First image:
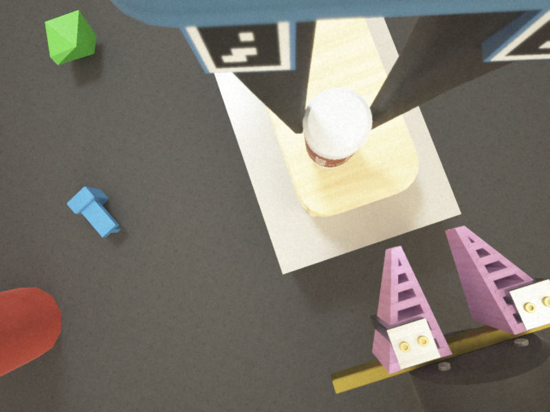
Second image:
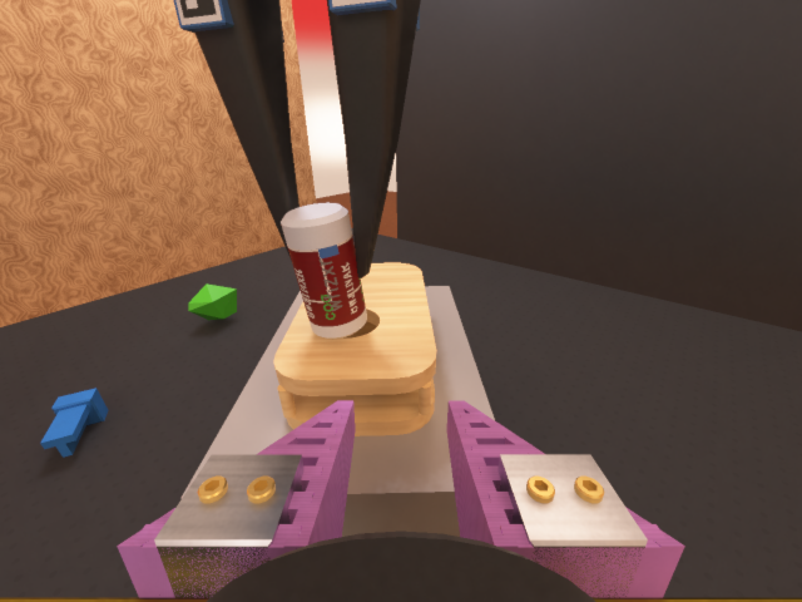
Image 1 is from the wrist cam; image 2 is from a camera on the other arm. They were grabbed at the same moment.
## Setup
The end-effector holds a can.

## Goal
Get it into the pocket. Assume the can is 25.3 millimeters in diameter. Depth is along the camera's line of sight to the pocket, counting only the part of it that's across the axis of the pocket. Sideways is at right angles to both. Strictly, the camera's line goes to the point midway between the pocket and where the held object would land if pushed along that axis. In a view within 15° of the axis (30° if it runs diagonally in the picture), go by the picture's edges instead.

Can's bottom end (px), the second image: [340, 324]
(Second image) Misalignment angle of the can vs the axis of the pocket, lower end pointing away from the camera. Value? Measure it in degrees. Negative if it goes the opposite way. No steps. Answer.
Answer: 3
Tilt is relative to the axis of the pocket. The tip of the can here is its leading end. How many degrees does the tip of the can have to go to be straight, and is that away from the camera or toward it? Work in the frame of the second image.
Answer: 3°, toward the camera
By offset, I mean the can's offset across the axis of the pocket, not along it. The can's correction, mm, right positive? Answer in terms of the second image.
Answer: 4.5 mm
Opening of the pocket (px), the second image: [349, 321]
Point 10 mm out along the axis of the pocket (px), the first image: [334, 127]
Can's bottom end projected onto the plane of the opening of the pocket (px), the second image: [340, 328]
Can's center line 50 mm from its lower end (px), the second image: [314, 216]
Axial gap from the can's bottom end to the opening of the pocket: 0.19 cm
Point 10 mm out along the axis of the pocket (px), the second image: [348, 302]
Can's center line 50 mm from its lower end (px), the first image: [336, 122]
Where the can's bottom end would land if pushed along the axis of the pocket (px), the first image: [329, 145]
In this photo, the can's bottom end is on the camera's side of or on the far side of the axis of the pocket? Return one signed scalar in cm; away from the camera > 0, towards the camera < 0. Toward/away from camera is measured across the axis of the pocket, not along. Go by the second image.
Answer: -0.50
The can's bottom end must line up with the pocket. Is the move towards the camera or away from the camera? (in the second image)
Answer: Away
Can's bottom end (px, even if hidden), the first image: [329, 144]
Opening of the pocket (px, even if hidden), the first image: [332, 133]
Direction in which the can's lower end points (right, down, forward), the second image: [0.10, 0.85, 0.51]
